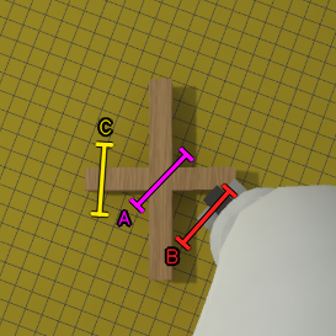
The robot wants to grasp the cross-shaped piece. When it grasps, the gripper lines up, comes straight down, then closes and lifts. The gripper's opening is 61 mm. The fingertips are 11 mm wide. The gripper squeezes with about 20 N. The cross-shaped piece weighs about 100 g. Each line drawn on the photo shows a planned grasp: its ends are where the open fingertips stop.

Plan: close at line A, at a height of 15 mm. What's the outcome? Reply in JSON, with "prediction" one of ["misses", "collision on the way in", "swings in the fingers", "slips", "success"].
{"prediction": "success"}
